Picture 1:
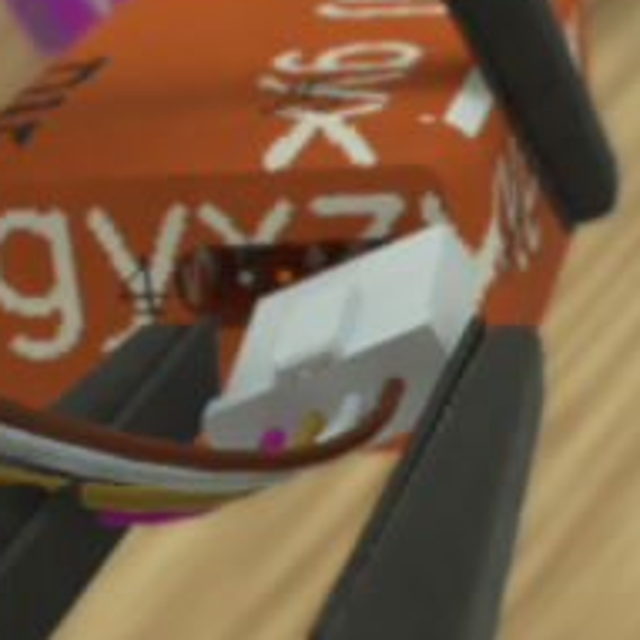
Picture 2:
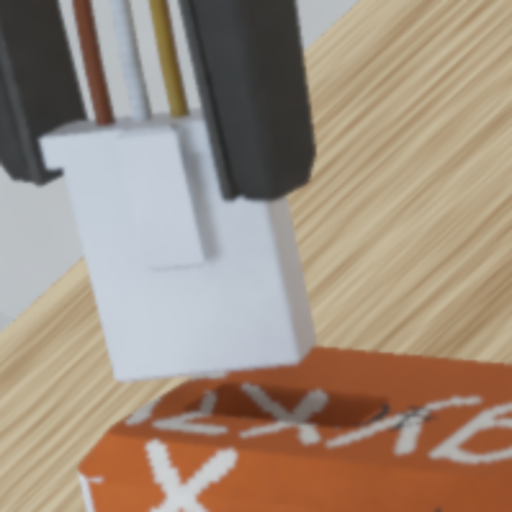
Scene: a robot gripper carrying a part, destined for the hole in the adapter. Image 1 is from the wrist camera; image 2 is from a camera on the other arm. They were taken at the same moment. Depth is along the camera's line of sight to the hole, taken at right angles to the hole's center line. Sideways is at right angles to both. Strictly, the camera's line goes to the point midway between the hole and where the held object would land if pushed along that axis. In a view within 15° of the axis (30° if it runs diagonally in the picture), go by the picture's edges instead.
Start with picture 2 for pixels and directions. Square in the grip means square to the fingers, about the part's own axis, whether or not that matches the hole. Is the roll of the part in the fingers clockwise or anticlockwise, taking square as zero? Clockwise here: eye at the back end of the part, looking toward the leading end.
Anticlockwise
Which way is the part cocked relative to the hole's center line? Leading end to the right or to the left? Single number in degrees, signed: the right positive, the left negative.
2.4
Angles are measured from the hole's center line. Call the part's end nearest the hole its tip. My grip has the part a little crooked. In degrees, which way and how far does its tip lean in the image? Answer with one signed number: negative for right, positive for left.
-2.4°
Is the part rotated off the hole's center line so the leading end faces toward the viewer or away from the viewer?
Toward
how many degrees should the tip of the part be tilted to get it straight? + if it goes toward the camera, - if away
-4.6°
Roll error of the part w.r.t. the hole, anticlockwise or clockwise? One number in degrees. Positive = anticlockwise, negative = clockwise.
20.2
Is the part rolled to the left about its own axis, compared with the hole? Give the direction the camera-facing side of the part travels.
No
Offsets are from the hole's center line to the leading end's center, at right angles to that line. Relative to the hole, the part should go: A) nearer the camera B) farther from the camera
A
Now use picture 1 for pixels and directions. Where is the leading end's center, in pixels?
[368, 293]
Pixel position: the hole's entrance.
[299, 284]
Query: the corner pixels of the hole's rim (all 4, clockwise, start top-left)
[185, 246], [402, 236], [411, 321], [197, 330]
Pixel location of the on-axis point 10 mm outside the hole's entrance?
[261, 343]
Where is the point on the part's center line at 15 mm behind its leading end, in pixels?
[339, 396]
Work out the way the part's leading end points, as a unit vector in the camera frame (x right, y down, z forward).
[-0.07, -0.35, 0.93]
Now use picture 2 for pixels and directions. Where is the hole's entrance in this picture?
[286, 404]
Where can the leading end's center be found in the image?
[218, 363]
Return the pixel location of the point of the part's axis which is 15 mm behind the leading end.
[169, 149]
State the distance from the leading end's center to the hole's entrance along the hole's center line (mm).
2.6 mm
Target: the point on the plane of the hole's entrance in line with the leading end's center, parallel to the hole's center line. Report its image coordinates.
[225, 398]
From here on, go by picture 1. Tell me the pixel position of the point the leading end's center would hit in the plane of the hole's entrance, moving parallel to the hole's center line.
[376, 279]
